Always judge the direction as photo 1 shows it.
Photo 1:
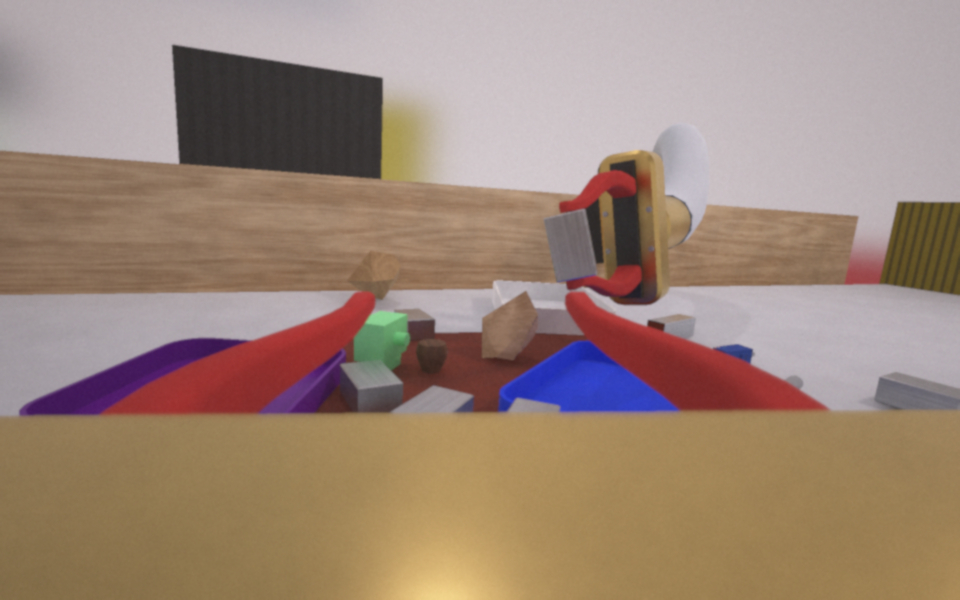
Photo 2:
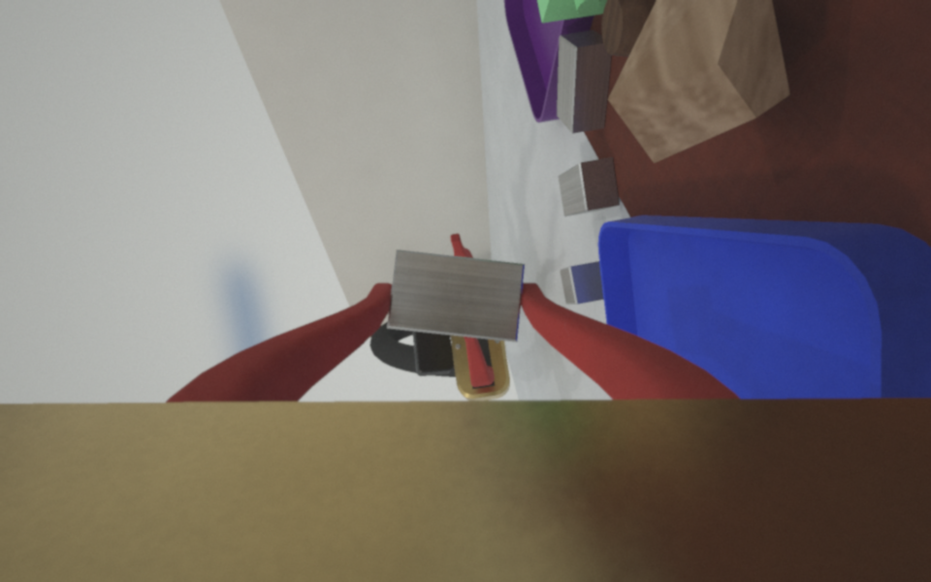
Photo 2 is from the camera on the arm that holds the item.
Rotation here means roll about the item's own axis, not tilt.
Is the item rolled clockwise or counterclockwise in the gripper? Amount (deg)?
Counterclockwise, 6.4°

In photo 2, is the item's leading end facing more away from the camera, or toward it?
Away
